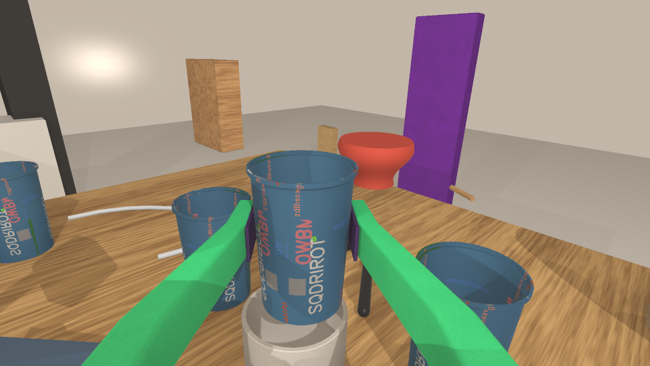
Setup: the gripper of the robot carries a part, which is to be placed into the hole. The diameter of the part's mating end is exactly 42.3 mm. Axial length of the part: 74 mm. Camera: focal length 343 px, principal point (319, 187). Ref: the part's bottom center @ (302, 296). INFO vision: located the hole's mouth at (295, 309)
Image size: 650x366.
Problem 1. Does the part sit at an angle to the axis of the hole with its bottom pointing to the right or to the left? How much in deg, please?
0°
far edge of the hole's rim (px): (295, 279)
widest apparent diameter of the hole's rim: 97 px
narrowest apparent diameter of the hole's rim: 67 px
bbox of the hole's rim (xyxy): [246, 279, 343, 347]
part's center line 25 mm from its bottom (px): (302, 256)
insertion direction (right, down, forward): [-0.02, 0.93, 0.36]
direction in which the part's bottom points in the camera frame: [-0.02, 0.93, 0.36]
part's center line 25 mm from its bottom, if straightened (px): (302, 256)
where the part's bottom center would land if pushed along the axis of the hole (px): (302, 309)
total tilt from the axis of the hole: 0°
